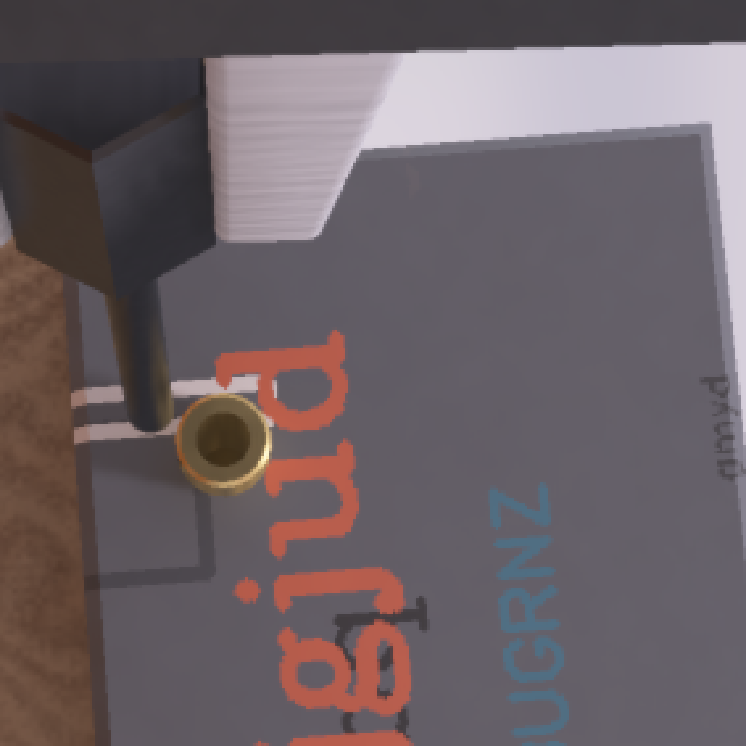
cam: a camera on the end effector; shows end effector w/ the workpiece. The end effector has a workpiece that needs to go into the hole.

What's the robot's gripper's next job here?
Swing the workpiece's back end 12 degrees down in the image, pivoting on its tip. Shift the workpiece 6.4 mm right and 2.3 mm down in the image. Then push it straight in.
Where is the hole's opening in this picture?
(223, 439)
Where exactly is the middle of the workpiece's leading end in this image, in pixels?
(150, 411)
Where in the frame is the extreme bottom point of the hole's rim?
(223, 466)
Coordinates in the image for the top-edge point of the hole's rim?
(223, 412)
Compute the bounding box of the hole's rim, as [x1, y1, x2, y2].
[195, 412, 250, 466]
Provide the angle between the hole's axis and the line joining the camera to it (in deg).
9 degrees
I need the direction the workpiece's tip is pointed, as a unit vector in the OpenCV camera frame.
[0.02, 0.31, 0.95]
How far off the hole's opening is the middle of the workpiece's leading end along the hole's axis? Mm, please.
Hard to tell when looking along the axis: probably 0 to 15 mm. A side view would help.
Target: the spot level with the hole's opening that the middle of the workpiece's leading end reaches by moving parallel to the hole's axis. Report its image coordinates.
(151, 413)
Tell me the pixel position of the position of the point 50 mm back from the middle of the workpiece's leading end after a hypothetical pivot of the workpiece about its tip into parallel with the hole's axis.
(116, 281)
